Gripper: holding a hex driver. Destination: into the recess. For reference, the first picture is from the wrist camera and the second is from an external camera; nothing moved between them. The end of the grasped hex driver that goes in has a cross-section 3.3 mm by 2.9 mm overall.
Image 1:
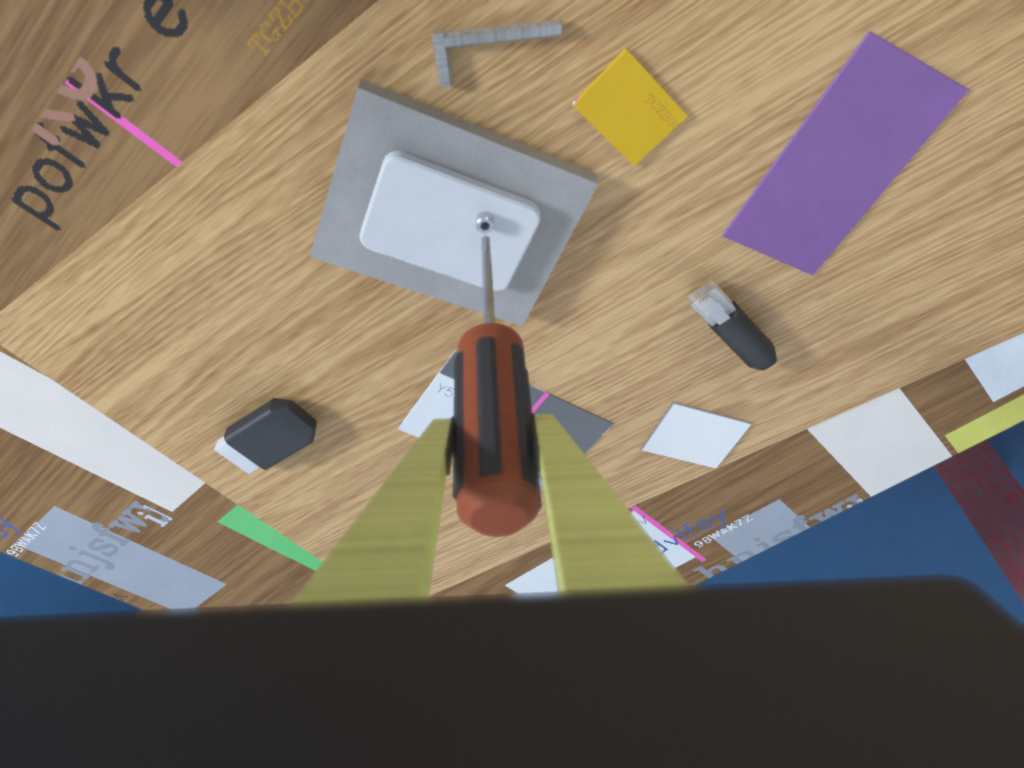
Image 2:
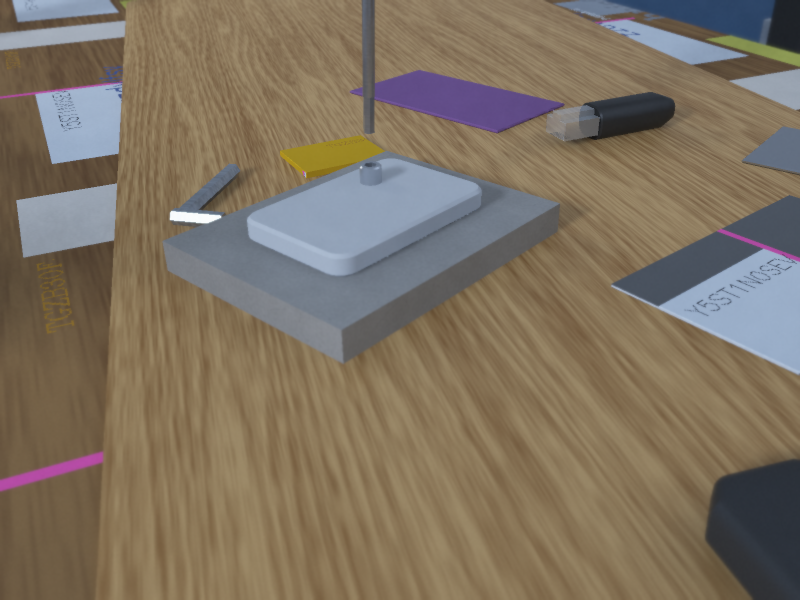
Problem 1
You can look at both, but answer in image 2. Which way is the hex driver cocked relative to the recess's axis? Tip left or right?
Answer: Left
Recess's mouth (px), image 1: (485, 226)
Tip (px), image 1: (485, 239)
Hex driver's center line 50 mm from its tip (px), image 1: (489, 331)
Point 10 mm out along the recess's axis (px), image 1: (485, 240)
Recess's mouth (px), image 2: (370, 164)
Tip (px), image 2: (369, 132)
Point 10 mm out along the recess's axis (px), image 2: (369, 129)
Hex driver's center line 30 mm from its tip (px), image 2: (368, 17)
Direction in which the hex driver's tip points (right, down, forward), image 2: [-0.02, 0.86, 0.51]
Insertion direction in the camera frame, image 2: [0.01, 0.86, 0.51]
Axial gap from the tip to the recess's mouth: 9.3 mm
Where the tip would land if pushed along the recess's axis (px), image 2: (370, 164)
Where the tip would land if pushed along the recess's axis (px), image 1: (485, 225)
